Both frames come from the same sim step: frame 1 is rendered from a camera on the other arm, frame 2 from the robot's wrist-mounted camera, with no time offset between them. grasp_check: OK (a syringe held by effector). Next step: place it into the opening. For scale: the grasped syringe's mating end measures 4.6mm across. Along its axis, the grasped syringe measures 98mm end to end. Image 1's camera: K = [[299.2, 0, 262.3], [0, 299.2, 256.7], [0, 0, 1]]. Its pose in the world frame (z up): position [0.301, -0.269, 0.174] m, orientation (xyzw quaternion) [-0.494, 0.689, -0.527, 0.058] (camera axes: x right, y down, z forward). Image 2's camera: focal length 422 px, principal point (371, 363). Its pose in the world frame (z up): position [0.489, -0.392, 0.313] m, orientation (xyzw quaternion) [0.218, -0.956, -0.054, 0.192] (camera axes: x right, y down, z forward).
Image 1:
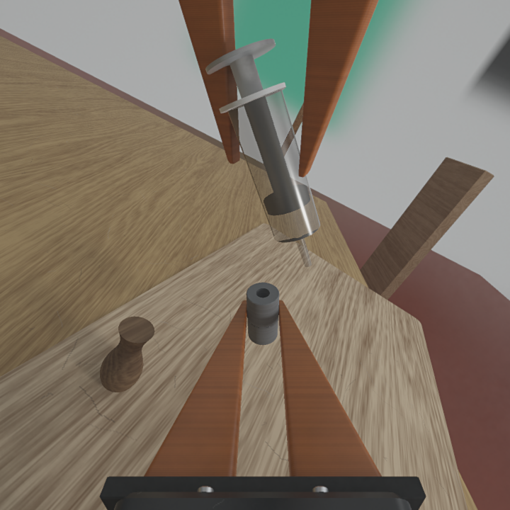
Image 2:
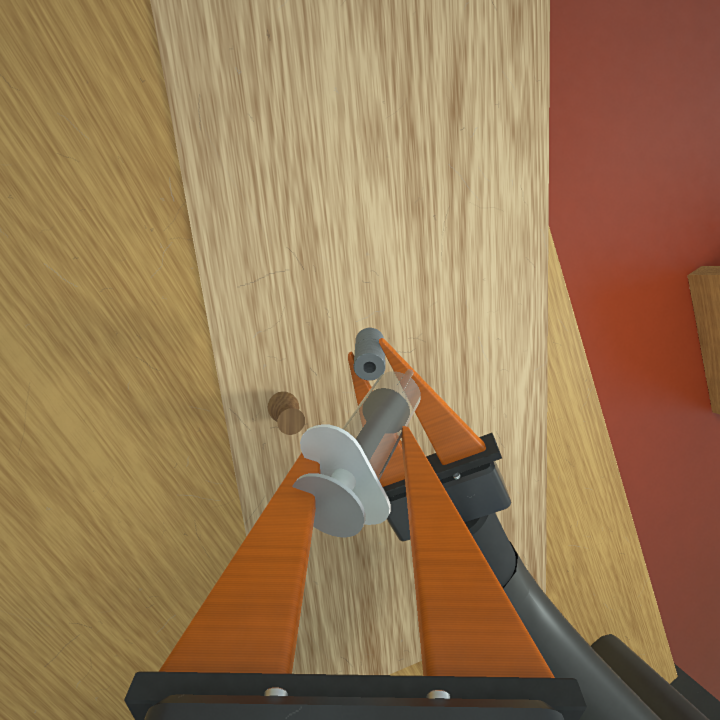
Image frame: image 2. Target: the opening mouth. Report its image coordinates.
(369, 367)
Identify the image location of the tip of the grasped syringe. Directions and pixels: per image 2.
(410, 371)
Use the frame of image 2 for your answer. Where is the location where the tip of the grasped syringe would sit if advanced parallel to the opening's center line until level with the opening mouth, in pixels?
(407, 353)
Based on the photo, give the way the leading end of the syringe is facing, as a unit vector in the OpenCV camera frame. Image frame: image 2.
[0.37, -0.47, 0.80]
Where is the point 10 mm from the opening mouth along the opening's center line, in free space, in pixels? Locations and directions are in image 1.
(262, 279)
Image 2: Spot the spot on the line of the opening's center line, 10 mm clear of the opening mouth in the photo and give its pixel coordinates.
(369, 376)
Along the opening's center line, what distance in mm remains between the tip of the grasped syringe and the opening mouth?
21 mm
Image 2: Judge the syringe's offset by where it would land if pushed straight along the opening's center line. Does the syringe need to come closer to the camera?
No.
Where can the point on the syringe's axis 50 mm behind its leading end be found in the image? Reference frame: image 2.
(376, 426)
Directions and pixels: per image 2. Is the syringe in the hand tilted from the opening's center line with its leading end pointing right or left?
Right
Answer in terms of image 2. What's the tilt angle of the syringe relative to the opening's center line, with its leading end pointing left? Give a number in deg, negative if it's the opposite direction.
-22
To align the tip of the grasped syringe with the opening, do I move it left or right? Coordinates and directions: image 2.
Left
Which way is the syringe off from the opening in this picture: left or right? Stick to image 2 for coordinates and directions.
right
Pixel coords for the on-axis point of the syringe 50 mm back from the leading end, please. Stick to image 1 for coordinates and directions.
(278, 174)
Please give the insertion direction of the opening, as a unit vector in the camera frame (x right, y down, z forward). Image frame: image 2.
[0.00, -0.50, 0.87]
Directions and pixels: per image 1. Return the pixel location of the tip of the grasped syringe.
(308, 265)
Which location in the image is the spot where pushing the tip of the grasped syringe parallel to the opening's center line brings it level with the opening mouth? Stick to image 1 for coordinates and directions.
(304, 294)
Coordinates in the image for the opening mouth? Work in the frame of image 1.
(262, 292)
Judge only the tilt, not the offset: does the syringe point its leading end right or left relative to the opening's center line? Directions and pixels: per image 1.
Right
